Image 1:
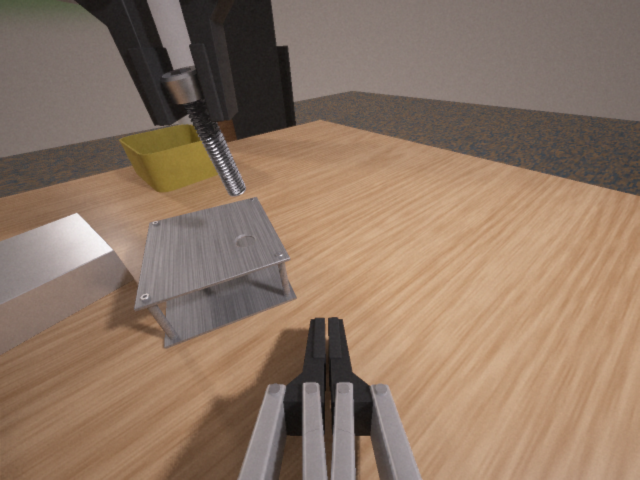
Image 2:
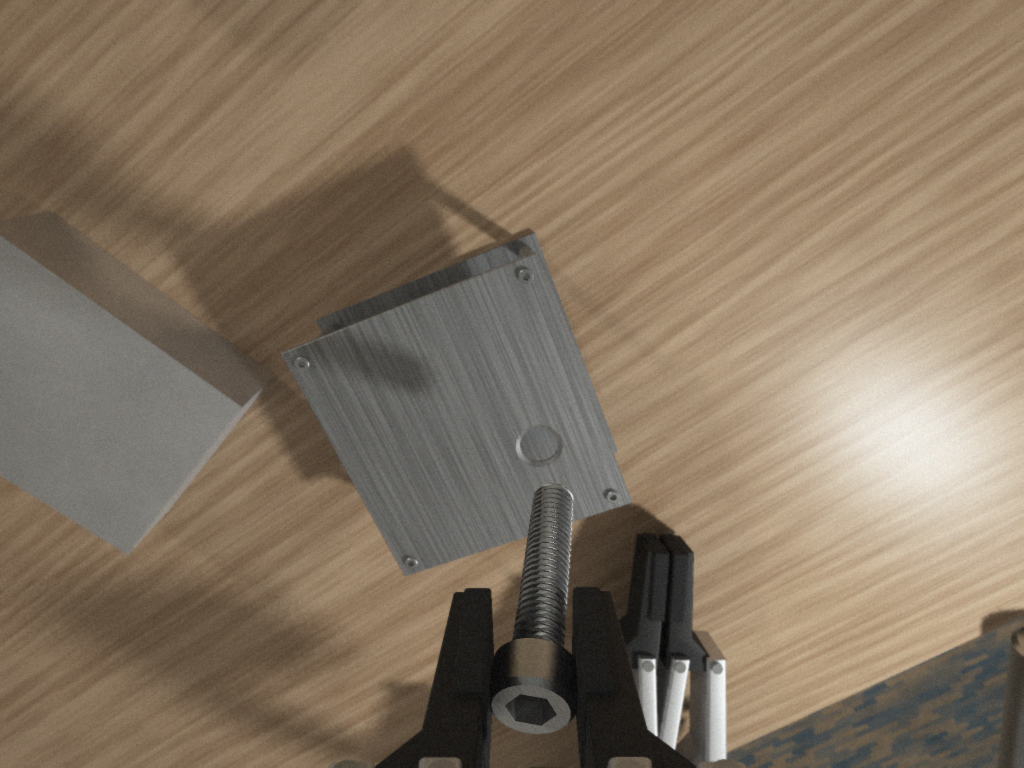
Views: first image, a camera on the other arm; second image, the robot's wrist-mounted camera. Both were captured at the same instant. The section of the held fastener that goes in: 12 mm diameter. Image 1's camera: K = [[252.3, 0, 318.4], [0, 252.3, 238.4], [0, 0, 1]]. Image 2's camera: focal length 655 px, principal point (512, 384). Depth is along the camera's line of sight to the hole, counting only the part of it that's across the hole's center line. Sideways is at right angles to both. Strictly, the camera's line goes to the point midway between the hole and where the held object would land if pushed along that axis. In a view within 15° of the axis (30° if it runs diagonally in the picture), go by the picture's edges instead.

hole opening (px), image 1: (245, 240)
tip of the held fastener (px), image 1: (237, 191)
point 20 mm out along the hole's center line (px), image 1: (238, 216)
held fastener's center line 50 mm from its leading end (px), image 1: (197, 108)
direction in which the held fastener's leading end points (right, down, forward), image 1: [0.15, 0.67, 0.72]
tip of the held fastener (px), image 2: (553, 498)
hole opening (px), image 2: (539, 446)
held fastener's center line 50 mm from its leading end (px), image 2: (537, 645)
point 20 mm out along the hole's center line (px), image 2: (540, 475)
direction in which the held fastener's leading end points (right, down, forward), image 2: [0.13, -0.51, 0.85]
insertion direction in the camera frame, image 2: [0.02, -0.37, 0.93]
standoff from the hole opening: 37.0 mm
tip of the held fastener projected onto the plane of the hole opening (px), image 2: (549, 440)
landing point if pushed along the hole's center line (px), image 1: (250, 237)
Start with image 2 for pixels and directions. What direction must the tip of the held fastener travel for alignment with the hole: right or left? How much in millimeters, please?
left, 3.5 mm
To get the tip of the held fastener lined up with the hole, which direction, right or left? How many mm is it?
left, 3.5 mm
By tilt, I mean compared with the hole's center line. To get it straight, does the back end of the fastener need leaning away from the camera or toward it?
Toward the camera
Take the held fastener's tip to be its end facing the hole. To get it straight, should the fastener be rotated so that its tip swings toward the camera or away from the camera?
Away from the camera
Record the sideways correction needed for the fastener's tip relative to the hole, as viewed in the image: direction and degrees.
Left, 7°
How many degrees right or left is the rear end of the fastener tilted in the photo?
7° left.
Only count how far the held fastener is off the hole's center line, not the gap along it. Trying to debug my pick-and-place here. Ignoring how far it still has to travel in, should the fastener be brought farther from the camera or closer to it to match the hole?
Farther
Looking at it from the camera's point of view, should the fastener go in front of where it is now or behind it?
behind
